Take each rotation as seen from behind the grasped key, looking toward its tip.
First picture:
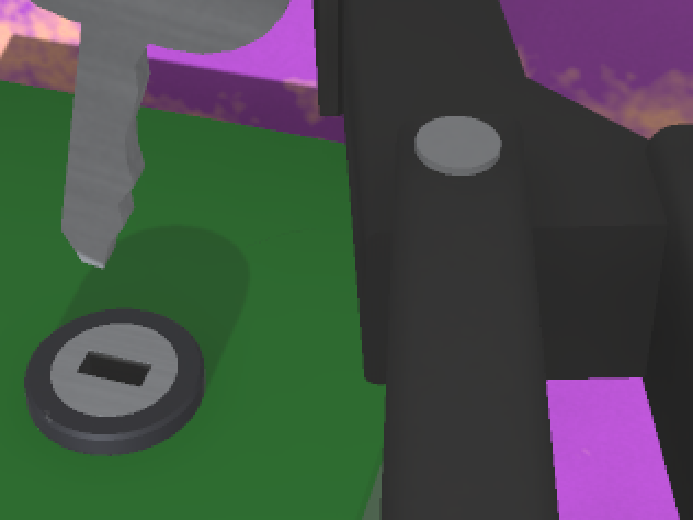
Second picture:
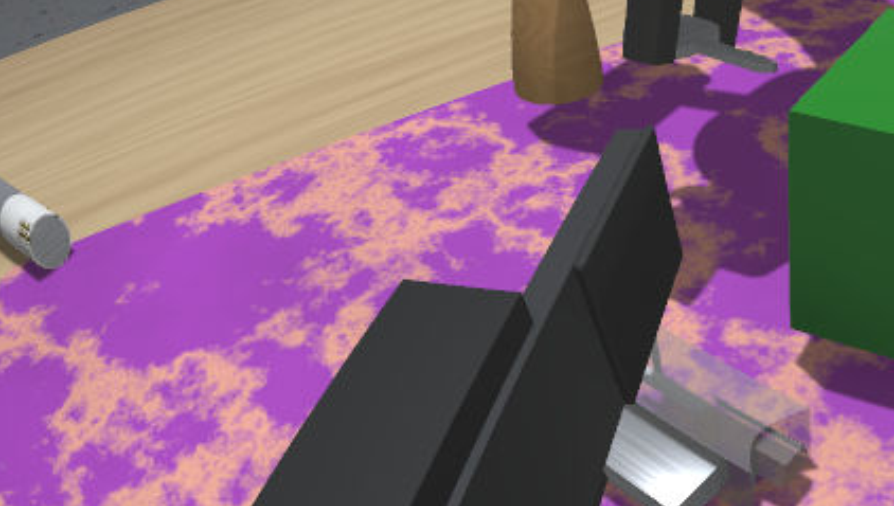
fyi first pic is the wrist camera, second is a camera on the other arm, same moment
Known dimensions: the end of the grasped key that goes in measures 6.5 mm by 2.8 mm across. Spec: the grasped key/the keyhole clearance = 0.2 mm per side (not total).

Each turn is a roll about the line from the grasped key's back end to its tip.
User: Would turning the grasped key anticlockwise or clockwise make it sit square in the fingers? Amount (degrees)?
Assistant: anticlockwise, 16.5°
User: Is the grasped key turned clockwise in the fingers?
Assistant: yes
